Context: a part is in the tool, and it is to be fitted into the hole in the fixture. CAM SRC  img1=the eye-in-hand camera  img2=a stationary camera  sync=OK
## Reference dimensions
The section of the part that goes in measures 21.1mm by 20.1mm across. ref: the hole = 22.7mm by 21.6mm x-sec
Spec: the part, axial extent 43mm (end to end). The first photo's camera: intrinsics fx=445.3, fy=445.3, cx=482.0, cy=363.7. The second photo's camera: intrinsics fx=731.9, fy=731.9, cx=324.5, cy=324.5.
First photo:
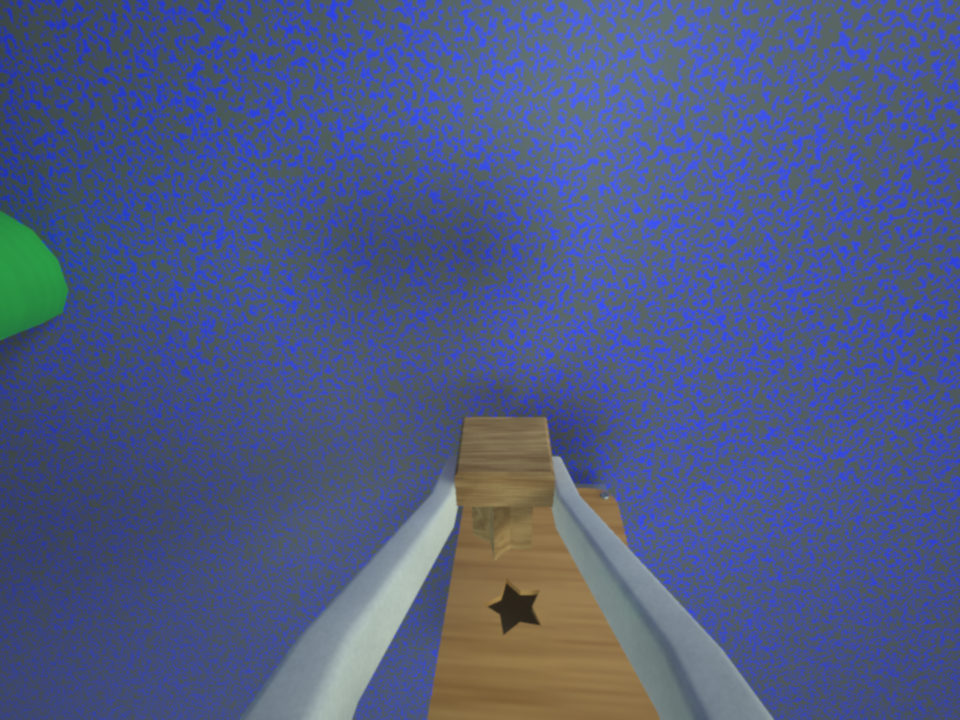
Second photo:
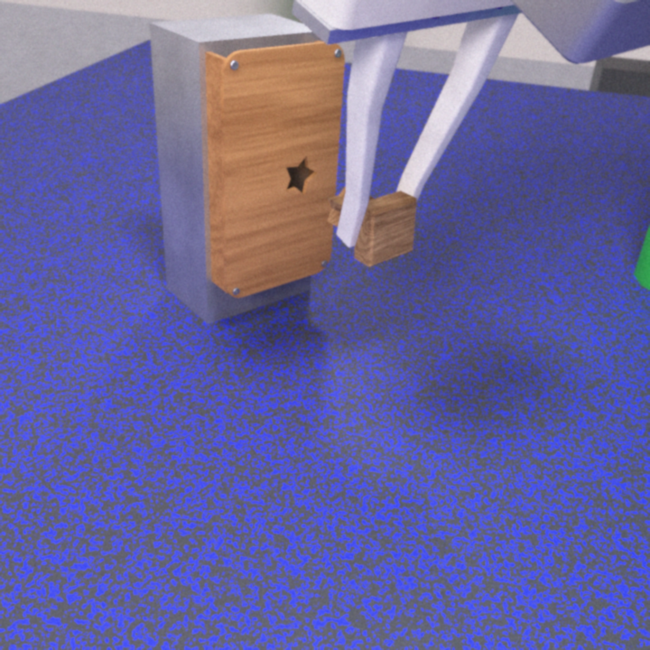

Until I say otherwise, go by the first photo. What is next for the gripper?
Turn the part 3° clockwise, as seen from its tail end. Move the part 0.0030 m right and 0.0057 m closer to the camera. Then push it straight in.
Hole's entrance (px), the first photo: (514, 605)
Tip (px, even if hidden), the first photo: (504, 537)
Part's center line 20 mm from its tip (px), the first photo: (504, 495)
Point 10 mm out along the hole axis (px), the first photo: (514, 588)
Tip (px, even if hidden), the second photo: (339, 204)
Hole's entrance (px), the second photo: (300, 176)
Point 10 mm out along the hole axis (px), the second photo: (311, 182)
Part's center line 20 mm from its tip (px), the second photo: (364, 217)
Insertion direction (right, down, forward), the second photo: [-0.62, -0.45, 0.64]
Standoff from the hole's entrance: 0.0298 m
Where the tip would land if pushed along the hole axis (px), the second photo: (304, 185)
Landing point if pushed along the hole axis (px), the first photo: (506, 591)
